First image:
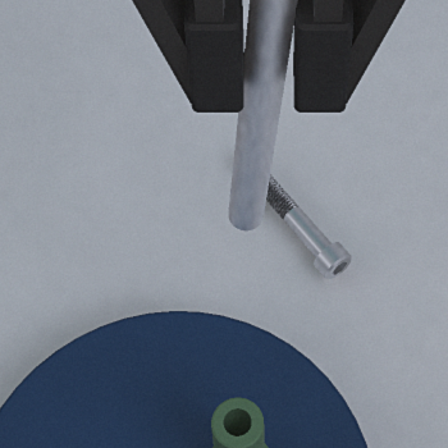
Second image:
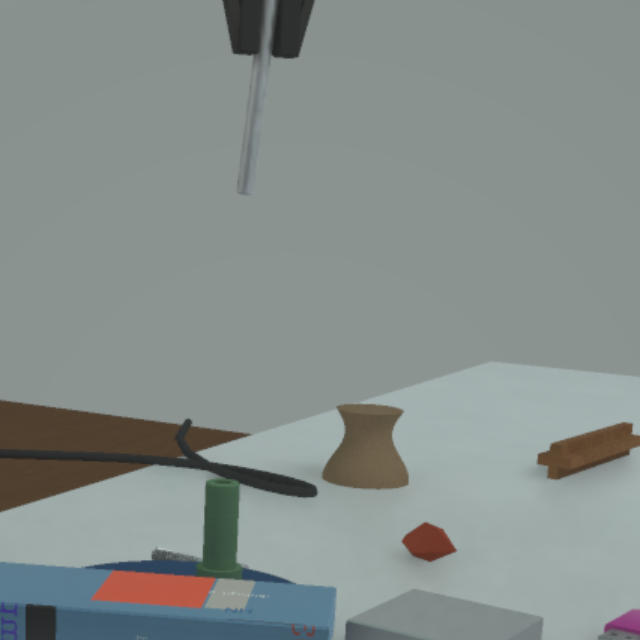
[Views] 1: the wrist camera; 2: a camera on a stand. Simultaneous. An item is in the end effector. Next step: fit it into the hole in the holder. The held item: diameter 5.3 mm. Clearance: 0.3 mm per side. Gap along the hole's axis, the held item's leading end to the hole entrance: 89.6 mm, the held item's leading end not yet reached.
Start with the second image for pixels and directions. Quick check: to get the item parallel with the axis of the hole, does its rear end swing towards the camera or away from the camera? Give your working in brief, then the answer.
If it were straight, the item would be seen about 90° from end-on
It's seen about 87° from end-on
Its rear end leans 90 - 87 = 3° towards the camera, so its lower end points away from the camera
Answer: away
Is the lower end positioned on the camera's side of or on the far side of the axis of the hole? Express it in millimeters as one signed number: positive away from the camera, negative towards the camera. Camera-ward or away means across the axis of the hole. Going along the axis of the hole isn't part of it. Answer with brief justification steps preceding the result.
The second image: lower end at (244, 194), hole at (222, 482)
The first image: lower end at (245, 216), hole at (237, 422)
Let g be the gap along the axis, d the offset away from the second image's camera, and s the offset to the right in the second image
s ≈ 3.0 mm
In the second image it looks 87.7 mm out along the axis: 0.98 g + 0.21 d = 87.7
In the first image it looks 29.5 mm out along the axis: 0.33 g + 0.89 d - 0.31 s = 29.5
Solving: g = 89.3 mm, d = 1.1 mm
Answer: +1.1
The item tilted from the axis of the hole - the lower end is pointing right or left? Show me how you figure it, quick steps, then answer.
Lower end at (244, 194)
50 mm back along its center line: (266, 21)
If it were straight, that would be at (252, 20)
The difference has a component of 14.6 px right
At about 3.39 px/mm, that's 14.6 / 3.39 = 4.3 mm
Its rear end leans asin(4.3 / 50) = 5° that way, so its lower end points left
Answer: left
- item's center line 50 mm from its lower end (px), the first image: (269, 33)
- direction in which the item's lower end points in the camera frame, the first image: [-0.07, 0.51, 0.85]
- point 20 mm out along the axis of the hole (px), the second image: (225, 420)
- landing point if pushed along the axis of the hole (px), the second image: (232, 481)
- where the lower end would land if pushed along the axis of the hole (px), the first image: (252, 422)
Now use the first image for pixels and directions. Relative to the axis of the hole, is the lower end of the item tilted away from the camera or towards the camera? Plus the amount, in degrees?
away, 4°
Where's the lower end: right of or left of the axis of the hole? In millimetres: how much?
right, 3.1 mm
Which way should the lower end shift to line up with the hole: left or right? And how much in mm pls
left, 3.1 mm
